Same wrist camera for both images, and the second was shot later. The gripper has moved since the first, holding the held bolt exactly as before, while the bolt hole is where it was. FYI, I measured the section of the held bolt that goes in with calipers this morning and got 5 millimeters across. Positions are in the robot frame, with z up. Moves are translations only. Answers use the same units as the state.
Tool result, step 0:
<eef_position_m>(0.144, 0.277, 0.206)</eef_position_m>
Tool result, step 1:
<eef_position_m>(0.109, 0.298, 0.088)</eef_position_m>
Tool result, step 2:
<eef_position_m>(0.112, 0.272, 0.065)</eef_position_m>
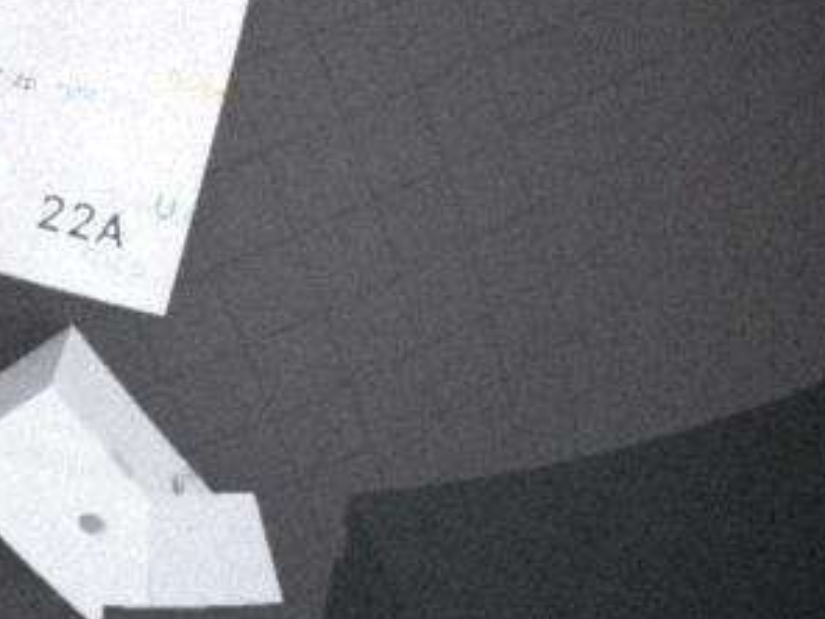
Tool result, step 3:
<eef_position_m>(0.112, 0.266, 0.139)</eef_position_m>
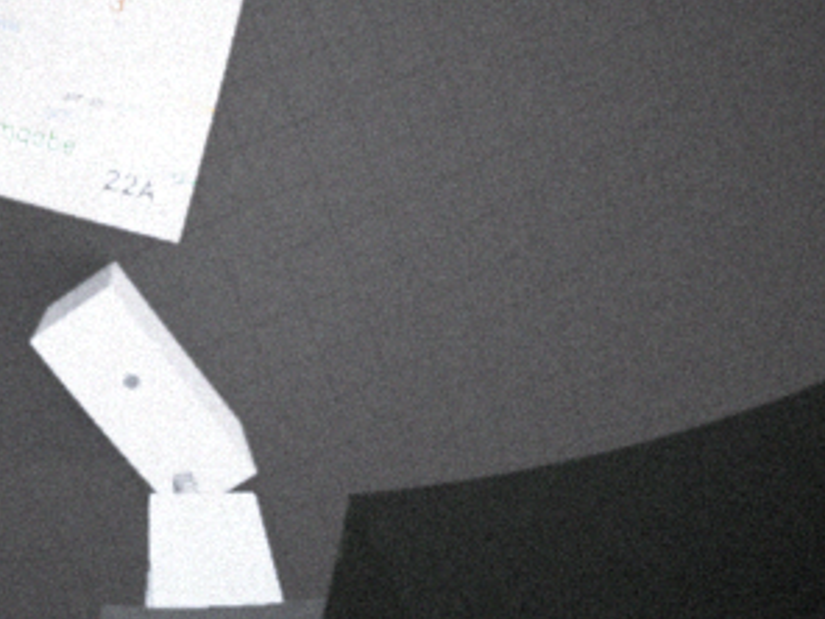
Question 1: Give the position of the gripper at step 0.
(0.144, 0.277, 0.206)
